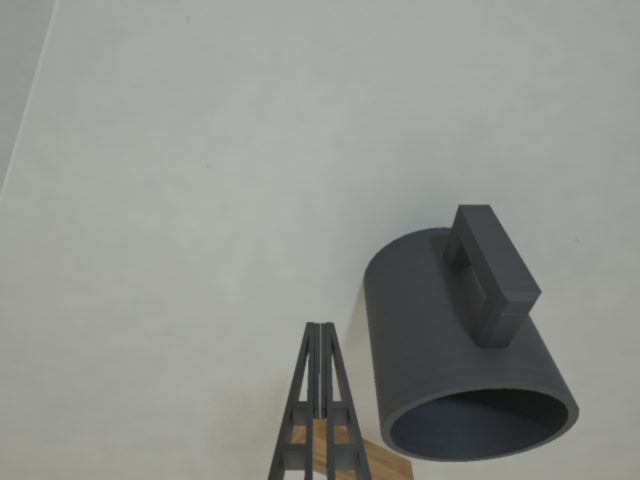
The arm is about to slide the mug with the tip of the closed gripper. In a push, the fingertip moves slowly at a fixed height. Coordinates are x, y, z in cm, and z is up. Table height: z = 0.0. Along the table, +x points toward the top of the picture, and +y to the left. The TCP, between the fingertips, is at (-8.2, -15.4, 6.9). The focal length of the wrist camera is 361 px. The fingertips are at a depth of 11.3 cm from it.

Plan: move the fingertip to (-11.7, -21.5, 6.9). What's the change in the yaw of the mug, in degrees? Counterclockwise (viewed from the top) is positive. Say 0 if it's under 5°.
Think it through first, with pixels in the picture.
The push goes from (320, 328) to (482, 383).
In the picture, it goes mostly right.
The center of mass is at (448, 322). Projected to the push's height, it's at (471, 396).
The push's line passes above the center of mass.
Pushing right, above the center of mass, turns it clockwise.
Answer: -19
